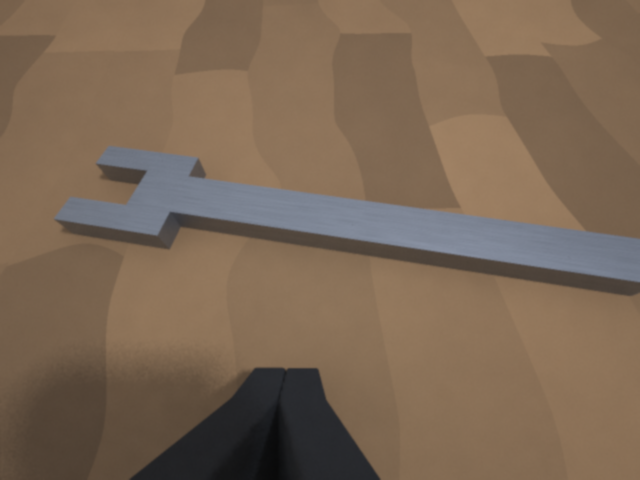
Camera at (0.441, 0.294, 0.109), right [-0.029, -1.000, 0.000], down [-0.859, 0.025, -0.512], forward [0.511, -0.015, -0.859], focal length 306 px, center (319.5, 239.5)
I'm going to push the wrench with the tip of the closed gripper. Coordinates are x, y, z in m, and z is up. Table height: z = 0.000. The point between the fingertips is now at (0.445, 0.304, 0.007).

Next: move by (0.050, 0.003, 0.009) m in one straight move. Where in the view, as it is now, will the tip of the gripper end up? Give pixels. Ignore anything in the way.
(278, 243)

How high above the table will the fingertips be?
0.016 m

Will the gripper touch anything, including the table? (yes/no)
no

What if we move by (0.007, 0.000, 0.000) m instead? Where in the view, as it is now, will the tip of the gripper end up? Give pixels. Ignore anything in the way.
(286, 382)

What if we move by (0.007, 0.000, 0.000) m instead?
(286, 381)
